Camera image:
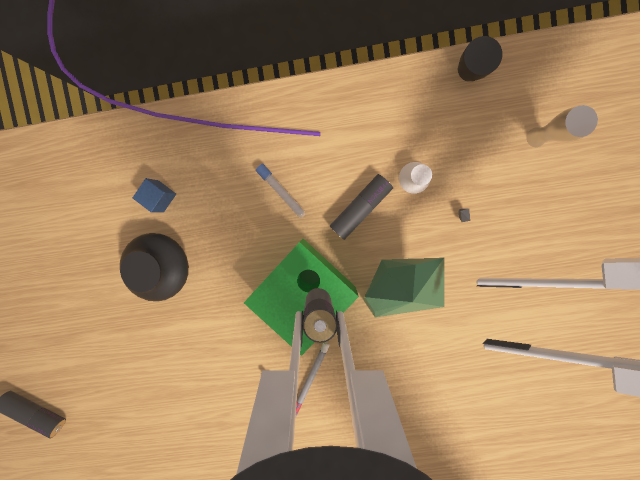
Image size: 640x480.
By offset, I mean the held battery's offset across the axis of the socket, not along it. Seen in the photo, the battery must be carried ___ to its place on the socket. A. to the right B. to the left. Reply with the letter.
B

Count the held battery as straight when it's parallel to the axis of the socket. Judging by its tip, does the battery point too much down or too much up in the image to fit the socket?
down

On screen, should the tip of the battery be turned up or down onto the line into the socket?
up

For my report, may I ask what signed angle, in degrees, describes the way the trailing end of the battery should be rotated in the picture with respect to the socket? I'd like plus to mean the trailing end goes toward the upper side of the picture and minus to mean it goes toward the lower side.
-4°

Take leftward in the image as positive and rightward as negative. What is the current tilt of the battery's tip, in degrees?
3°

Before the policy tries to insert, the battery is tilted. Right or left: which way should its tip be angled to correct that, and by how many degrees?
Right, 3 degrees

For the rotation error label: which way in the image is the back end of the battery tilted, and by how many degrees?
Right, 3°

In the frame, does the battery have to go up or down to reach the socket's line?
It has to go up in the frame.

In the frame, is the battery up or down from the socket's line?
It's down from the line in the frame.
